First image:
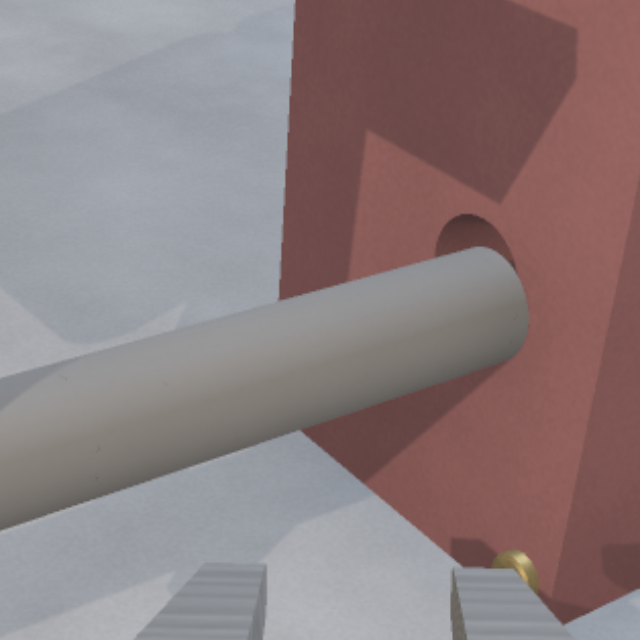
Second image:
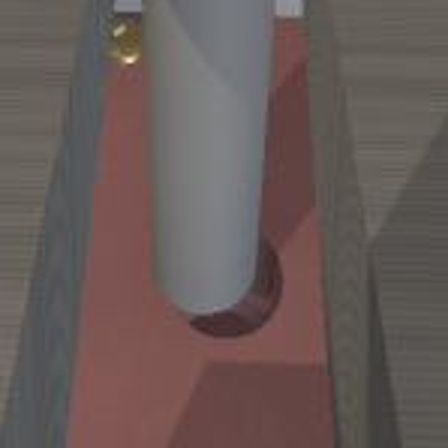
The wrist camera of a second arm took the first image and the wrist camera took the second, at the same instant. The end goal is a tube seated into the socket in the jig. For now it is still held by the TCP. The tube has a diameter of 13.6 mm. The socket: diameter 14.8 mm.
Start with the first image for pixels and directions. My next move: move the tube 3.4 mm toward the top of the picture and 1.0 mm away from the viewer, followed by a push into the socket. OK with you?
Yes. It's already straight, so go ahead.
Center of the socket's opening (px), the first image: (475, 277)
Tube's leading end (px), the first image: (487, 304)
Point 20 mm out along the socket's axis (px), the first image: (336, 317)
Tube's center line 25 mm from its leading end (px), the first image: (311, 358)
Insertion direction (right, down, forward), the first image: [0.81, -0.29, 0.52]
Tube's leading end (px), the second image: (203, 260)
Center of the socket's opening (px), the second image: (225, 278)
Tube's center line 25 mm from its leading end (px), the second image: (205, 160)
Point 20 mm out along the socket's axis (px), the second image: (228, 201)
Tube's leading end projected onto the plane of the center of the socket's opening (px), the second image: (203, 261)
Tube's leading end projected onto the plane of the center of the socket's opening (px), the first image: (488, 304)
